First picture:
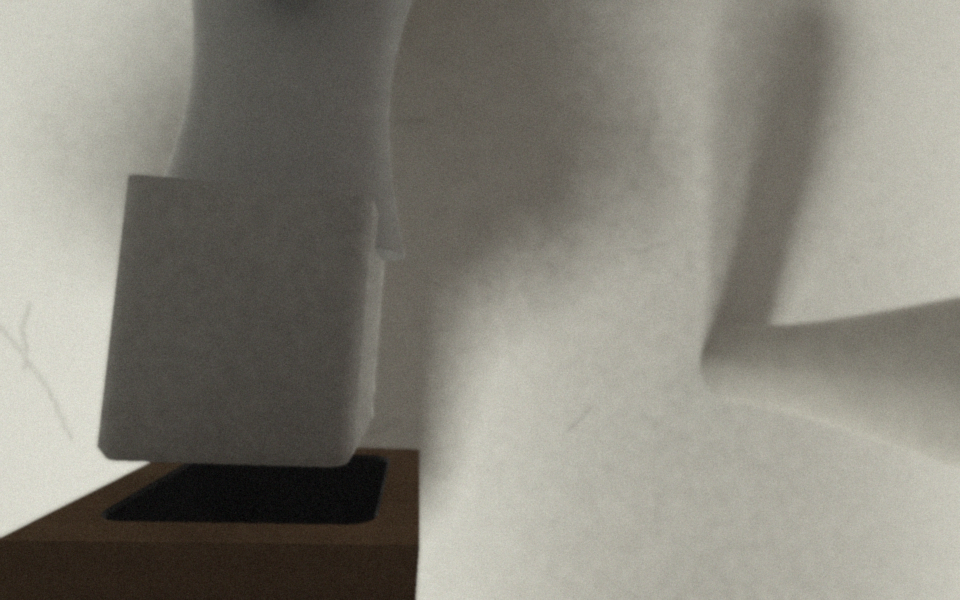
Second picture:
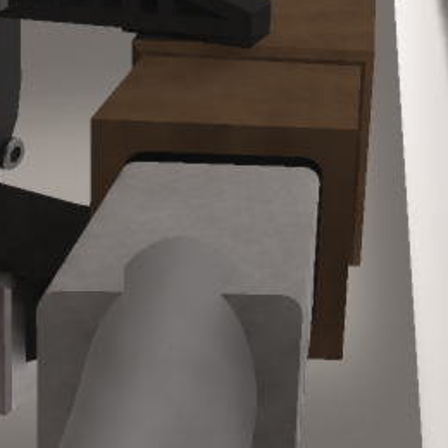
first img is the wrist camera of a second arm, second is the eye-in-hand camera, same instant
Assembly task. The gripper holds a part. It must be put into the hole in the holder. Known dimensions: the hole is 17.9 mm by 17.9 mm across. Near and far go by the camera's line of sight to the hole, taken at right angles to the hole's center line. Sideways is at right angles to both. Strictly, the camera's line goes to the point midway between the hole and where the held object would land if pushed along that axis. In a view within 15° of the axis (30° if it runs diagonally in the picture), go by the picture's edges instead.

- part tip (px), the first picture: (262, 438)
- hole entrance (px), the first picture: (276, 480)
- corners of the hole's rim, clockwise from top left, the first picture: (94, 519), (210, 450), (388, 456), (372, 523)
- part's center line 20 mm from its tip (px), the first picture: (282, 211)
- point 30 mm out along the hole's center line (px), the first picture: (306, 139)
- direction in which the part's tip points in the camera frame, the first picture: [-0.06, 1.00, -0.07]
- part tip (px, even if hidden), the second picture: (220, 248)
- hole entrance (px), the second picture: (221, 244)
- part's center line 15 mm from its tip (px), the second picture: (184, 360)
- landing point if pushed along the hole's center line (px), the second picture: (226, 229)
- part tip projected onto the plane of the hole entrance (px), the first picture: (258, 478)
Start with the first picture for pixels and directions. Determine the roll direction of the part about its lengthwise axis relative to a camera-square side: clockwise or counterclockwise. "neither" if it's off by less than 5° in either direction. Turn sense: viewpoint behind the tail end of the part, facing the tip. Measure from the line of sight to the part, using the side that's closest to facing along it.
clockwise
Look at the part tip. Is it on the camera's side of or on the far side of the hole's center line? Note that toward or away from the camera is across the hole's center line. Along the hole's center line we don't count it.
far side
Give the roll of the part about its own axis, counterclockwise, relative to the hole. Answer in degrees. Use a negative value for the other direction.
0
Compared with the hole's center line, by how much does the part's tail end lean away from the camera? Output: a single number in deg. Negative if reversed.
0
